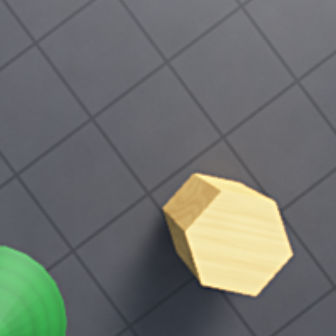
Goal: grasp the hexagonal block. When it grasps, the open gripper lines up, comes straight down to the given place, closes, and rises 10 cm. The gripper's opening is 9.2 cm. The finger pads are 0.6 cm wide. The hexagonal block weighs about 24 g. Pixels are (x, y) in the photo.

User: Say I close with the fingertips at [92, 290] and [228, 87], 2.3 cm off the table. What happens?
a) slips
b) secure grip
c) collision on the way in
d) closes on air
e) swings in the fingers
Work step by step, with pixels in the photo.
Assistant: Way in: clear.
Between the pads: nothing. They close 0.8 cm to the side of it.
Answer: d
